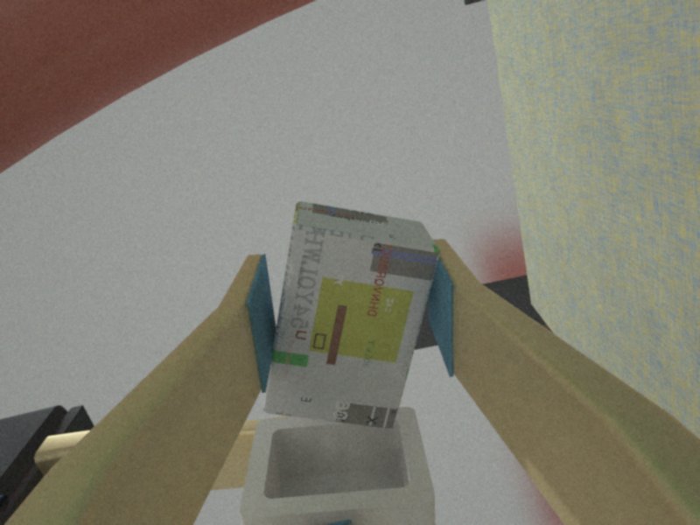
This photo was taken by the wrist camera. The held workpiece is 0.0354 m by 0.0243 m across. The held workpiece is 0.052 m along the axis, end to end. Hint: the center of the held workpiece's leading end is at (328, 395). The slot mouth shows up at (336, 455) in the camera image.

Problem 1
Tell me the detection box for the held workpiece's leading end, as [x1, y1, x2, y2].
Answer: [264, 365, 391, 428]

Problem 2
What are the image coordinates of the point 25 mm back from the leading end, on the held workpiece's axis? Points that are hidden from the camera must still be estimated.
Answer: (344, 317)

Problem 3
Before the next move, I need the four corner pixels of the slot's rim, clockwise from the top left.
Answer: (273, 429), (398, 418), (411, 486), (262, 499)

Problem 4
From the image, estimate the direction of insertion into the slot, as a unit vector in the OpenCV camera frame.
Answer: [0.08, 0.92, 0.37]

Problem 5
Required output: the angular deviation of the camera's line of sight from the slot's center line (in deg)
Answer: 48

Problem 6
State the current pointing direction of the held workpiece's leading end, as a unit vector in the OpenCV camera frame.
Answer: [-0.19, 0.92, 0.34]

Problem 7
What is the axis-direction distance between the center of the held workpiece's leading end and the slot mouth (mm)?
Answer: 11

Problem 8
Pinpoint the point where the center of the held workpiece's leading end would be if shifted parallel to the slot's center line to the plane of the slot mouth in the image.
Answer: (332, 427)

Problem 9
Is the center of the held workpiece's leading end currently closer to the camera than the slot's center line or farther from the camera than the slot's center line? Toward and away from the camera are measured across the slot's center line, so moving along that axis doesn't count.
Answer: farther

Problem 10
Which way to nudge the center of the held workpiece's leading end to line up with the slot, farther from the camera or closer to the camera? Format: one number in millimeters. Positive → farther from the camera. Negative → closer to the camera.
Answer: -12

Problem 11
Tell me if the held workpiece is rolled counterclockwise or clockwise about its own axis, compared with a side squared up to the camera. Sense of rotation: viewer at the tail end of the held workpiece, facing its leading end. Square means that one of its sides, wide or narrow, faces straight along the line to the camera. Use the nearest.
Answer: counterclockwise

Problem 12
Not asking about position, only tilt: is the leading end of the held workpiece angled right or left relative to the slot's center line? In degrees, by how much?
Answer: 15° left

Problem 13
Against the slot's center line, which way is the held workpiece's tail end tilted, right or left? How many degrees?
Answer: 15° right

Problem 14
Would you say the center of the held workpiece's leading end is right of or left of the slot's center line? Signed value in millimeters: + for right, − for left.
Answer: 0

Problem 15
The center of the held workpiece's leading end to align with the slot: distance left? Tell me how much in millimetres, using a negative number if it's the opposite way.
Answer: 0

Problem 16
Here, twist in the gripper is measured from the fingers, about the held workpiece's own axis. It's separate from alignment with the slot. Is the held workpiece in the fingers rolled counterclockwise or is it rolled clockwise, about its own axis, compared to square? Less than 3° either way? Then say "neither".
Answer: neither
